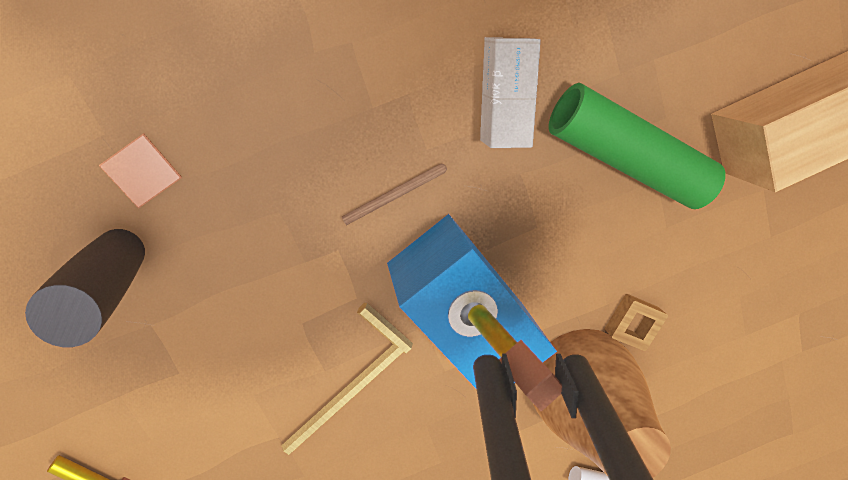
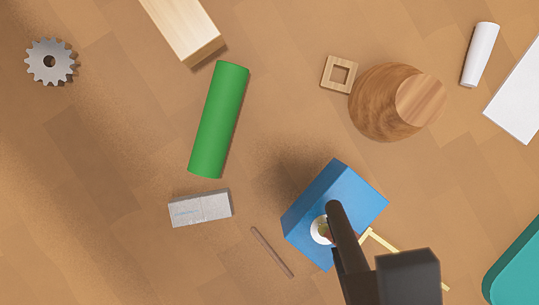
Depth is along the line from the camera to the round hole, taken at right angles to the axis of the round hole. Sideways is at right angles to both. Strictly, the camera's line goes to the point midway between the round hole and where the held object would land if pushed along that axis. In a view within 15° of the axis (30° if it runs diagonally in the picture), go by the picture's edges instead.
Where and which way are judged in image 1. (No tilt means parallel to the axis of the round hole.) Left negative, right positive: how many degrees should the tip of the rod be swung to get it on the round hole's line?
9°
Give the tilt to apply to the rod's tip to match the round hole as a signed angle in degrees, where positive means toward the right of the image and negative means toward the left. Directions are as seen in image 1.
+9°
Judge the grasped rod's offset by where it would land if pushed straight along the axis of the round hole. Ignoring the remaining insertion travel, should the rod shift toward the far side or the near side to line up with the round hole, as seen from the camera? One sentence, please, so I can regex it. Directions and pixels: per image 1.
It should shift toward the far side.
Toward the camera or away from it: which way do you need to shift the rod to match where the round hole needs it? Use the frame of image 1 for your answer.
Away
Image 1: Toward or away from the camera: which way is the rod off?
Toward the camera
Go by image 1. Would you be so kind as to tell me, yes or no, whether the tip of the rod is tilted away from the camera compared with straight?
No
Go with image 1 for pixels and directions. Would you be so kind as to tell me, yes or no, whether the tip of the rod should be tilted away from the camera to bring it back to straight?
Yes
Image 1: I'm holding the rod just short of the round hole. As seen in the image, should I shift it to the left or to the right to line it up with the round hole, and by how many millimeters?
To the left, 1.5 mm
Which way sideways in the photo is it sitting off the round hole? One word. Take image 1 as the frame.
right
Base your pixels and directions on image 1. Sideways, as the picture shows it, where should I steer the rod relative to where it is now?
Further left
